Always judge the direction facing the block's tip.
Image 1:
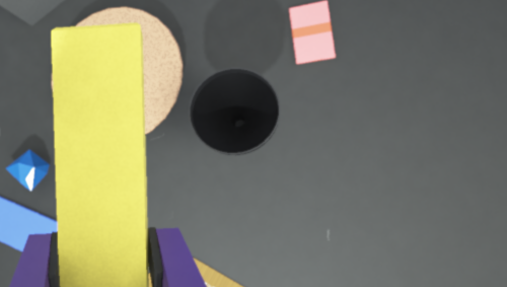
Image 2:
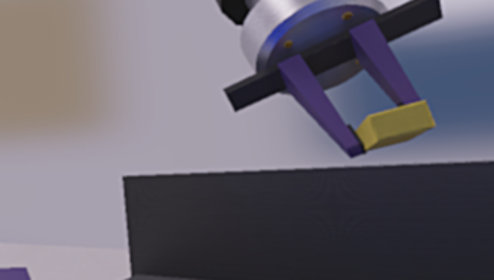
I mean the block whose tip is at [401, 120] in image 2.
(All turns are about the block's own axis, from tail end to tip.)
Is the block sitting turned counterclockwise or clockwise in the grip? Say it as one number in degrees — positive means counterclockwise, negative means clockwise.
-9

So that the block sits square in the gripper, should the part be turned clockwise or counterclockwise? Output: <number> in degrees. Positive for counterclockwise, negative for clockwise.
9

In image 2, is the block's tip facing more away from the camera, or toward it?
Toward
